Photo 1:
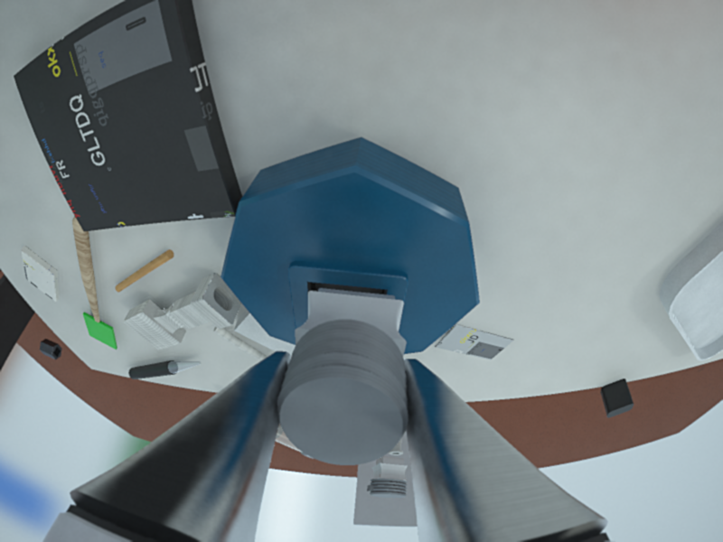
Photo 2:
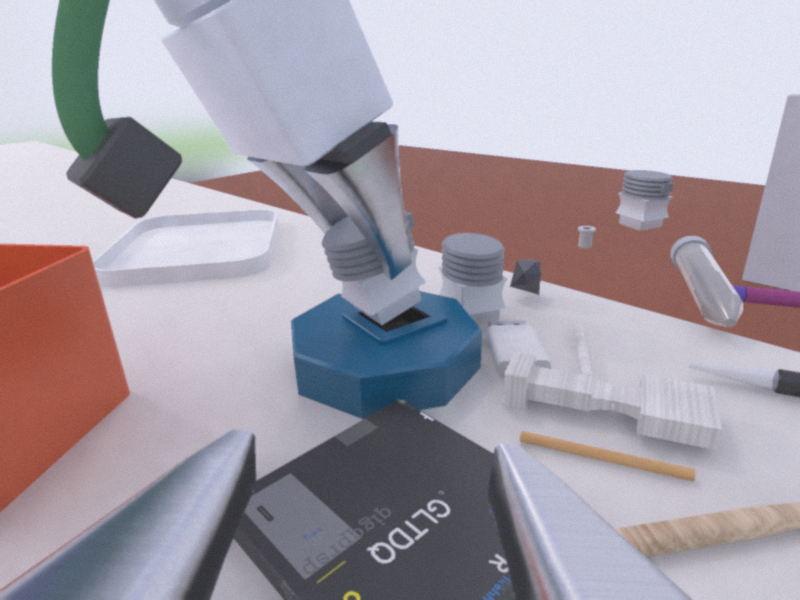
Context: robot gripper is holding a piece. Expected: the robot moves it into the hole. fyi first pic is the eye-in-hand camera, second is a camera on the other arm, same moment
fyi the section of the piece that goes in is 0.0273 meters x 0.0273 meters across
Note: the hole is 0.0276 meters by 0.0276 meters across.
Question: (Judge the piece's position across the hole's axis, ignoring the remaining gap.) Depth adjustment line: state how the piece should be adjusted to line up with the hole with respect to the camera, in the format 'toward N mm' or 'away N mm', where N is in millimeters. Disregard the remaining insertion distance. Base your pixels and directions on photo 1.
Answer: away 1.3 mm

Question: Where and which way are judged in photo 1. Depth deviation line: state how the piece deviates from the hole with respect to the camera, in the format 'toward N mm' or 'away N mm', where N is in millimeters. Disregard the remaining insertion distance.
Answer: toward 1.3 mm

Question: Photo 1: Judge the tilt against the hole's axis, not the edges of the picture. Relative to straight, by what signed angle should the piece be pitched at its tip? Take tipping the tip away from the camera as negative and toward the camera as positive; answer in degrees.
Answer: +14.6°

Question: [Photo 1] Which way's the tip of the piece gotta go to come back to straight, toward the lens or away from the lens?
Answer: Toward

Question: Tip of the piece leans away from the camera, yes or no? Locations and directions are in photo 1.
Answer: Yes

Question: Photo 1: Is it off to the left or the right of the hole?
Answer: right

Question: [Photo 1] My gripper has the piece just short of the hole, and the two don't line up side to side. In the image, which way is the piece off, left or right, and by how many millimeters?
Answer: Right, 3.7 mm
